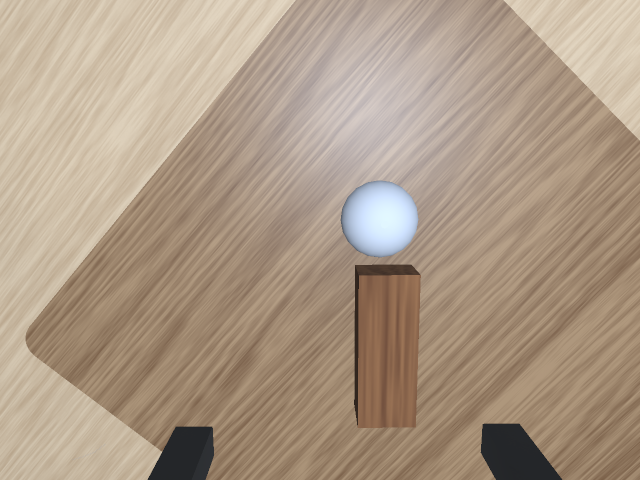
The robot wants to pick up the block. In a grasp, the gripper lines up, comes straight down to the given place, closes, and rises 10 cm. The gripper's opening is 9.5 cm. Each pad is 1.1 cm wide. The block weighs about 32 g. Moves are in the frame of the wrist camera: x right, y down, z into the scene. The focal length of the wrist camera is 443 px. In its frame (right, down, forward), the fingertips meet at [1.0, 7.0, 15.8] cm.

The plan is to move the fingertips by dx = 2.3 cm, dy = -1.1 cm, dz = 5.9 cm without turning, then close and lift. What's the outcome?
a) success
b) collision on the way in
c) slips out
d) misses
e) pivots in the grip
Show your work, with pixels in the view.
Open fingertips: [289, 361] and [483, 359]
Their height above the table: 2.6 cm
Way in: clear.
Between the pads: nothing. They close 0.4 cm short of it.
Answer: d
